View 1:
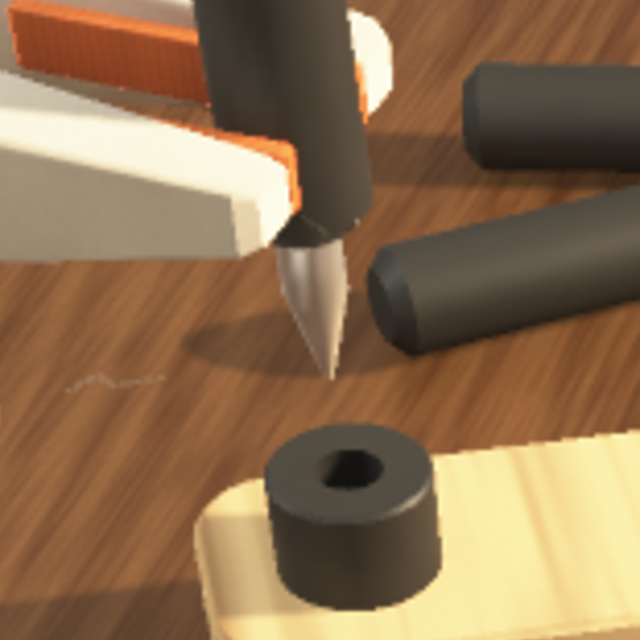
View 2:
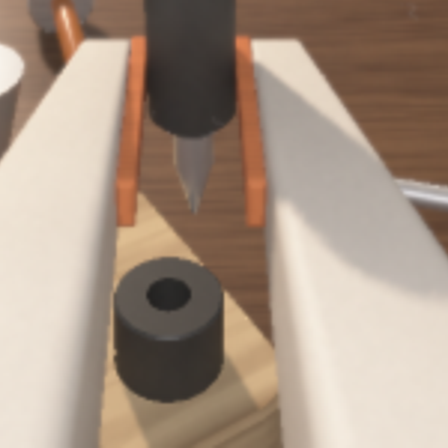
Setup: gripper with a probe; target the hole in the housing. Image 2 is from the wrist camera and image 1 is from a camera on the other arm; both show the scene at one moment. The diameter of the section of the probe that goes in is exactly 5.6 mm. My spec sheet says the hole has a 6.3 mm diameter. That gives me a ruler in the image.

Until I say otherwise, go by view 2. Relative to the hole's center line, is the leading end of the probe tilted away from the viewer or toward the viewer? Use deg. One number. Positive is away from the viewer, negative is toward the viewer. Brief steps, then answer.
Leading end at [194, 211]
30 mm back along its center line: [189, 17]
If it were straight, that would be at [194, 12]
The difference has a component of 4.7 px toward the viewer
At about 3.6 px/mm, that's 4.7 / 3.6 = 1.3 mm
Its upper end leans asin(1.3 / 30) = 2° that way, so its leading end points away from the viewer
=> 2
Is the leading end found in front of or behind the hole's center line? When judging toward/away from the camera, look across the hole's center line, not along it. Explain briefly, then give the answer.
View 2: leading end at [194, 211], hole at [168, 294]
View 1: leading end at [328, 377], hole at [348, 469]
Let g be the gap along the axis, d the offset away from view 2's camera, and s the offset to the right in view 2
s ≈ 3.7 mm
In view 2 it looks 9.9 mm out along the axis: 0.76 g + 0.65 d - 0.01 s = 9.9
In view 1 it looks 7.9 mm out along the axis: 0.82 g - 0.25 d - 0.52 s = 7.9
Solving: g = 12.3 mm, d = 0.9 mm
=> behind
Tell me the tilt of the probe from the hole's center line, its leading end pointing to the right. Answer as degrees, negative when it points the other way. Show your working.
Leading end at [194, 211]
30 mm back along its center line: [189, 17]
If it were straight, that would be at [194, 12]
The difference has a component of 5.0 px to the left
At about 7.55 px/mm, that's 5.0 / 7.55 = 0.7 mm
Its upper end leans asin(0.7 / 30) = 1° that way, so its leading end points to the right
=> 1
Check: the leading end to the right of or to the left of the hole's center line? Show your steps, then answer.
Leading end at [194, 211], hole at [168, 294]
Gap along the axis ≈ 12.3 mm
Pushed straight in, it lands at [194, 288]
Its miss has a component of 26.0 px to the right
Scale that way ≈ 7.09 px/mm
Offset = 26.0 / 7.09 = 3.7 mm
=> right
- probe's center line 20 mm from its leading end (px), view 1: [295, 161]
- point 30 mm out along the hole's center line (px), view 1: [312, 167]
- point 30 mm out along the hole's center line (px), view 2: [167, 100]
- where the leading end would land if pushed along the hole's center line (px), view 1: [343, 494]
